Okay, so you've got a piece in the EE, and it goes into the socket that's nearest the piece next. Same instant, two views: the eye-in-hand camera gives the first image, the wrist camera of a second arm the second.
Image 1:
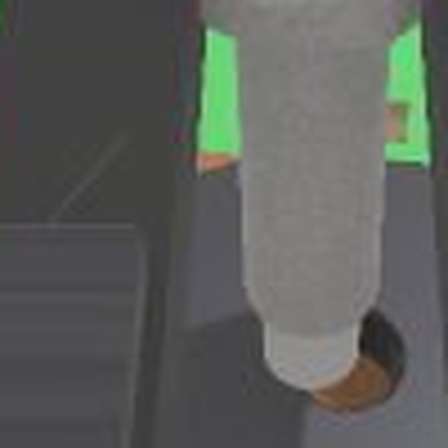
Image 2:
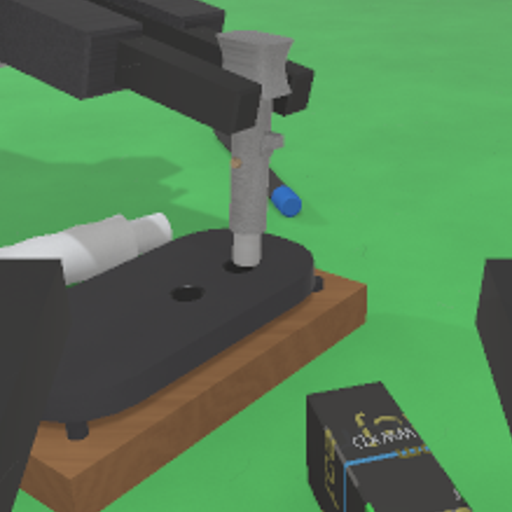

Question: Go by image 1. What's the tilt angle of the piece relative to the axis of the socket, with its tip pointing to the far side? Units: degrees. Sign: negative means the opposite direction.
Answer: -3
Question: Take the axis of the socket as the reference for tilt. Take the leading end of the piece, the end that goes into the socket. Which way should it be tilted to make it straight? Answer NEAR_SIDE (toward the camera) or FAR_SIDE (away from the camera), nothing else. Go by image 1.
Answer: FAR_SIDE
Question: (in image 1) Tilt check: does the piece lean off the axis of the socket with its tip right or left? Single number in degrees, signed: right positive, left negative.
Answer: 3
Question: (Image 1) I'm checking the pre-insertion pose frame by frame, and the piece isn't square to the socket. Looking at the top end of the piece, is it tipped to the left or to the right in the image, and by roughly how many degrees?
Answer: To the left, about 3°
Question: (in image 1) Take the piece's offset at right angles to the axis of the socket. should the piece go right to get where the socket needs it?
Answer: yes
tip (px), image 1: (311, 348)
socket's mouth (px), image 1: (347, 356)
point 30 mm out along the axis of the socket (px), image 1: (373, 159)
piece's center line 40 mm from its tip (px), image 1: (313, 39)
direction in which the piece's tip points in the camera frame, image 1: [0.00, 0.73, 0.69]
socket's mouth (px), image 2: (239, 265)
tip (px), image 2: (246, 261)
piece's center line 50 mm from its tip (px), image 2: (252, 92)
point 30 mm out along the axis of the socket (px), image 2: (234, 167)
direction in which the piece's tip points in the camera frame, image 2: [-0.05, 0.90, 0.43]
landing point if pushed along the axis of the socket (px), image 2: (246, 262)
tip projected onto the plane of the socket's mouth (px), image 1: (310, 350)
